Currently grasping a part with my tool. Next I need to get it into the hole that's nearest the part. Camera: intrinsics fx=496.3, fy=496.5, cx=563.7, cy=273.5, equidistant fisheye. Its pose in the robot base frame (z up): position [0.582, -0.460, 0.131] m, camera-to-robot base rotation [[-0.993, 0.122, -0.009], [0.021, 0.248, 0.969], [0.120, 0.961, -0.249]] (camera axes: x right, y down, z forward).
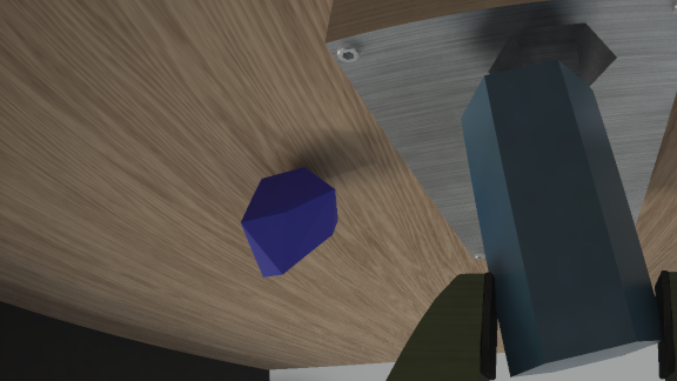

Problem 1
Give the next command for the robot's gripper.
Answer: Swing the part's tail end 6° left, pivoting on its tip. Move the part 9.3 mm right and 0.7 mm farther from the camera. Then guide it straight in.
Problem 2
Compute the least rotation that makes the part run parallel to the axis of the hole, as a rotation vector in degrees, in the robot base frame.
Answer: [0, 6, 0]
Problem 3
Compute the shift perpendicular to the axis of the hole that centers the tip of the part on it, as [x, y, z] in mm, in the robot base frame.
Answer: [-9.3, 0.6, 0.0]
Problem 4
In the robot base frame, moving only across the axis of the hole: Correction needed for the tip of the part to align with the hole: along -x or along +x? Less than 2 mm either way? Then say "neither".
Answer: -x
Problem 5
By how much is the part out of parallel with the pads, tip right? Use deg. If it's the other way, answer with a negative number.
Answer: -13
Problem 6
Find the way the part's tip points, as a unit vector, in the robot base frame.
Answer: [0.11, 0.00, -0.99]
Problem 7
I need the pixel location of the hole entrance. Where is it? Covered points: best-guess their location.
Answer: (552,63)
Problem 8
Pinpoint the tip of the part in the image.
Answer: (526,103)
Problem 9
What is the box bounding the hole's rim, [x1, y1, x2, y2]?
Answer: [490, 23, 613, 97]
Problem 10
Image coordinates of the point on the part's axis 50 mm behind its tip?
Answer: (565,259)
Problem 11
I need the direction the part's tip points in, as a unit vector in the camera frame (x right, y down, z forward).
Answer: [-0.23, -0.94, 0.25]
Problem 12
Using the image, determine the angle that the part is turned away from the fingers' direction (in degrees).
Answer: 14°
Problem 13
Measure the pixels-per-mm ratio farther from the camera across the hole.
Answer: 1.9
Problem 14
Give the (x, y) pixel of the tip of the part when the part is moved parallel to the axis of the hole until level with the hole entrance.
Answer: (523,66)
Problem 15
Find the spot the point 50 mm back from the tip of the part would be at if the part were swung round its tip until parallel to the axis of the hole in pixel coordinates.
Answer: (544,263)
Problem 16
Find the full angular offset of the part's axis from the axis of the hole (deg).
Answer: 6°
